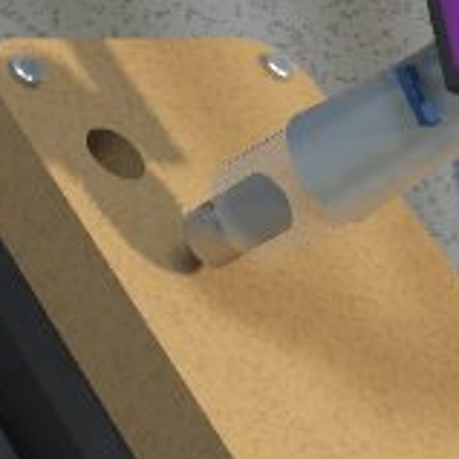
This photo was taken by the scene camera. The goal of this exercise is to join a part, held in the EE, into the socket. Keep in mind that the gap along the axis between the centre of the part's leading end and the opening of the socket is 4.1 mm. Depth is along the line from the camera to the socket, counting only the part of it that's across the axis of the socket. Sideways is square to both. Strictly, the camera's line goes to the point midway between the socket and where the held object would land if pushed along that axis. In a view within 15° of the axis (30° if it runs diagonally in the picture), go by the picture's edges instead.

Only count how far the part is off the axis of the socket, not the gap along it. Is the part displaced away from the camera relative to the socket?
No

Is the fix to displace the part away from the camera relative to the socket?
Yes

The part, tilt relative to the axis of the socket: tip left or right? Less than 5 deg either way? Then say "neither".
left

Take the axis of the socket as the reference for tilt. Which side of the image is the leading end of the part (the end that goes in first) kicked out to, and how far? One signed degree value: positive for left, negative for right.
16°

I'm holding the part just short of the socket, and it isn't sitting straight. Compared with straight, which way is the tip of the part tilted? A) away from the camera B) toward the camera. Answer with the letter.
A

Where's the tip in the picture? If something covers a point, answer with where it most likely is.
(204, 239)

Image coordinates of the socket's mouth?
(115, 153)

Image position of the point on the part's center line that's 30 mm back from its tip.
(432, 106)

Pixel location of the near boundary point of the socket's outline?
(103, 167)

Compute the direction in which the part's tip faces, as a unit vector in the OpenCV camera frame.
[-0.63, 0.50, 0.60]

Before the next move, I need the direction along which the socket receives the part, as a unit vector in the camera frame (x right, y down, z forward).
[-0.46, 0.70, 0.54]

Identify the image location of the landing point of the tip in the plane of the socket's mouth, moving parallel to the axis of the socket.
(183, 264)
